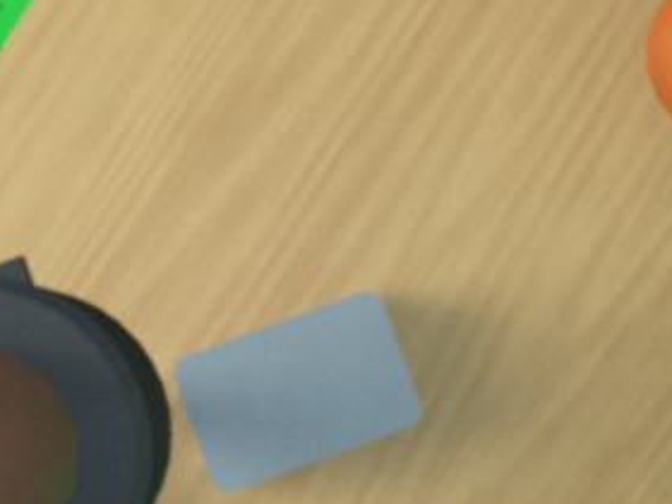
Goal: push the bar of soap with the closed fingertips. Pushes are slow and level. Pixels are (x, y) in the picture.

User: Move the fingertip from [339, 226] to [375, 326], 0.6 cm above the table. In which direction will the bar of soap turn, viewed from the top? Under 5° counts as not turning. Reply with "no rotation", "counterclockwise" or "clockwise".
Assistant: clockwise
